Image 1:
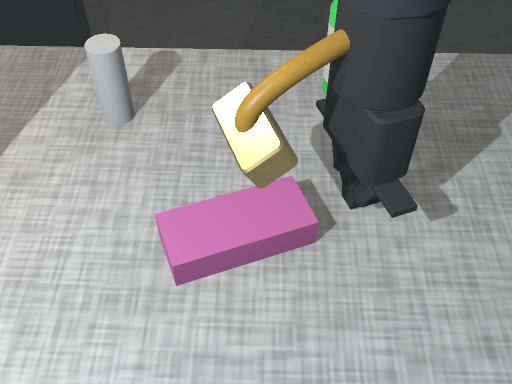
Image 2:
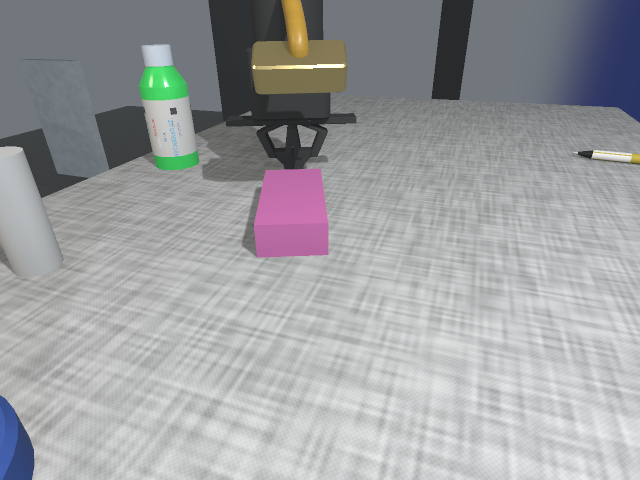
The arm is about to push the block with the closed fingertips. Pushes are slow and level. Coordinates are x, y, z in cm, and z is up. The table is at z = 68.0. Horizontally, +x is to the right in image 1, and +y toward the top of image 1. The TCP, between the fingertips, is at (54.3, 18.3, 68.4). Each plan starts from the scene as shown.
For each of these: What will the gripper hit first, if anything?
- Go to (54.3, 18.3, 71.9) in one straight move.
Nothing
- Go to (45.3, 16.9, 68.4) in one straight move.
The block
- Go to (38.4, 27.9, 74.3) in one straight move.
Nothing
